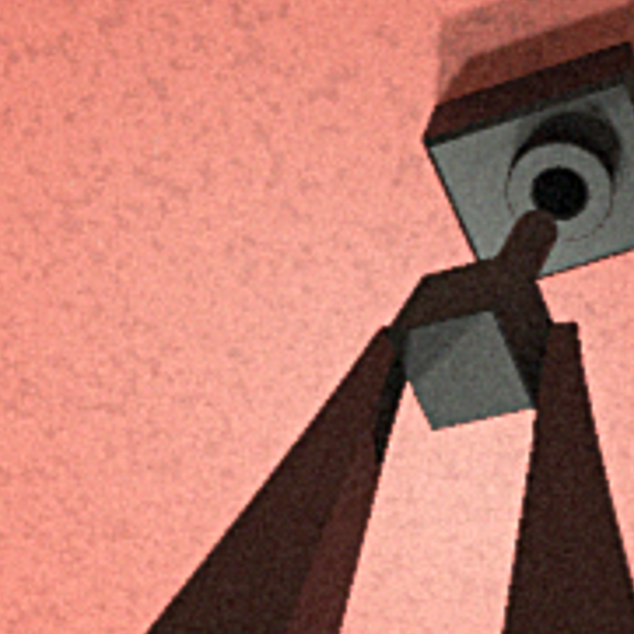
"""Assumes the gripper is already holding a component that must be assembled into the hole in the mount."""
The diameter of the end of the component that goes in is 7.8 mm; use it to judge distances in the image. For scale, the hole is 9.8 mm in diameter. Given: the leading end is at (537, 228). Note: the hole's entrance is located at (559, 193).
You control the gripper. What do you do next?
Tilt the component's rear end 8° right, pivoting on its leading end. Move the component 3 mm right and 2 mm farther from the camera. Then push it straight in.
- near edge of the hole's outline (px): (563, 169)
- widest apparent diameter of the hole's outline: 52 px
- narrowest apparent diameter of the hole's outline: 48 px
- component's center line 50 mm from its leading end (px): (462, 369)
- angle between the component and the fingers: 9°
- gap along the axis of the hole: 21 mm
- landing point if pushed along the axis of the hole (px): (545, 182)
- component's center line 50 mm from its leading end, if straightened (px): (513, 372)
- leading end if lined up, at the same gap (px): (553, 240)
